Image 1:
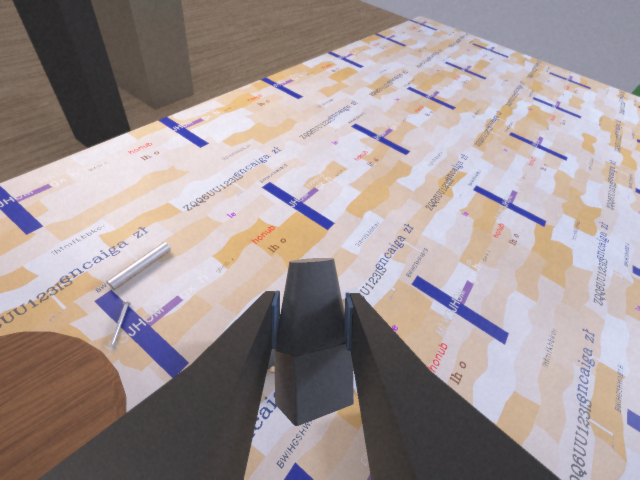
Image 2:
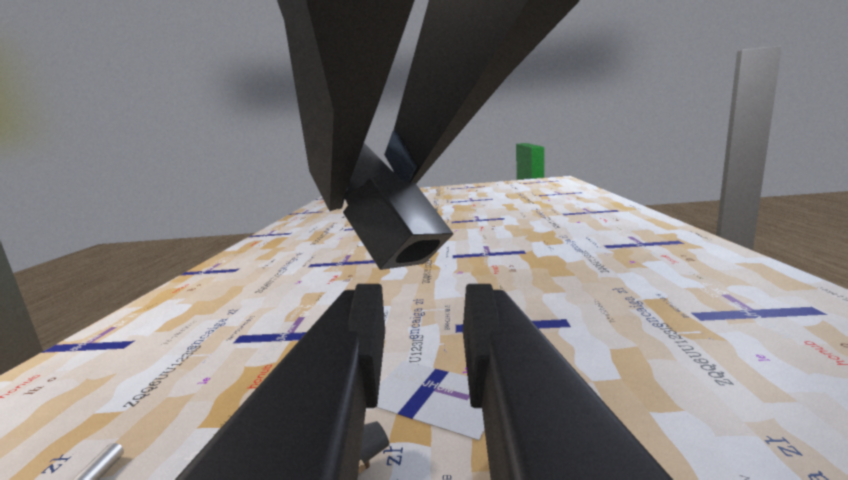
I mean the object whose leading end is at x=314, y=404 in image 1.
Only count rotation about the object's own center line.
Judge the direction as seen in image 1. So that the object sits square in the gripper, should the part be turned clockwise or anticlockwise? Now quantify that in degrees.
32° clockwise
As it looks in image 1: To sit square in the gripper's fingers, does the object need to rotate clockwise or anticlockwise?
Clockwise
